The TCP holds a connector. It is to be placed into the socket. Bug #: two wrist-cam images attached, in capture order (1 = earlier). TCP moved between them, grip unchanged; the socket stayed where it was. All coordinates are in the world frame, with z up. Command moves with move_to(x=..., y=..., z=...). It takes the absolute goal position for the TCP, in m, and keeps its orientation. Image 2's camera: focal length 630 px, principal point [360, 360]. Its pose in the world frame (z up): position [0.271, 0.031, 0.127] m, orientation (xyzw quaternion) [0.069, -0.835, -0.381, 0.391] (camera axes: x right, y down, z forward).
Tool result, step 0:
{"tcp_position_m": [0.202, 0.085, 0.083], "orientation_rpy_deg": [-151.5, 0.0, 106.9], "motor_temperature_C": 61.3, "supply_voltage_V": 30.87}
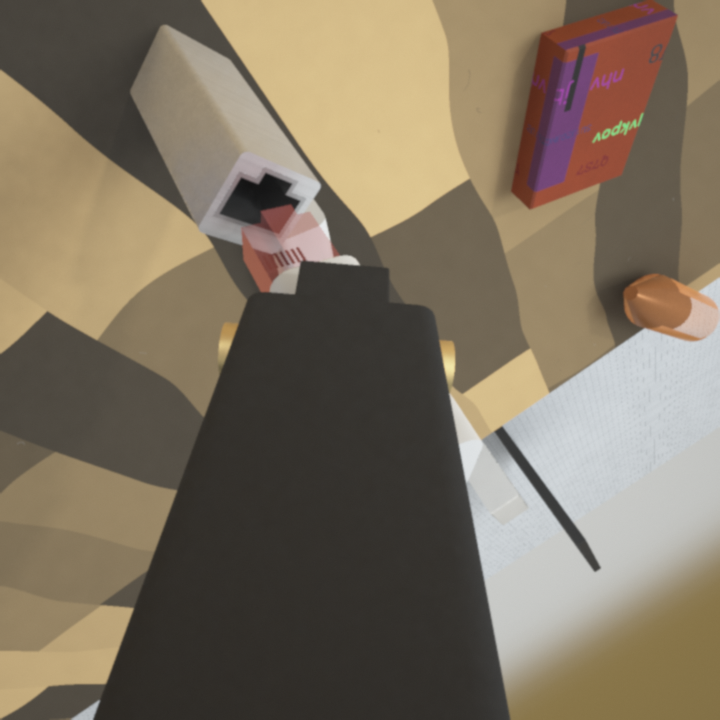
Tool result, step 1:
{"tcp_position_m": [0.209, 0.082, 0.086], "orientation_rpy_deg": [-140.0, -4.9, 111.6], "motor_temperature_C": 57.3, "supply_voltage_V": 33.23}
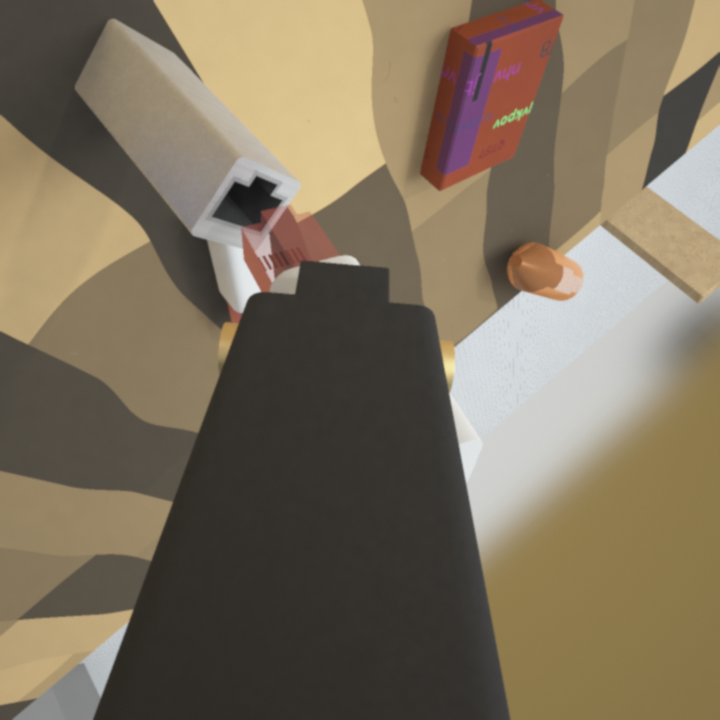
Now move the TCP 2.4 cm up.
move_to(x=0.209, y=0.082, z=0.110)
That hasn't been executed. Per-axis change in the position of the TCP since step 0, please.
[0.007, -0.003, 0.003]
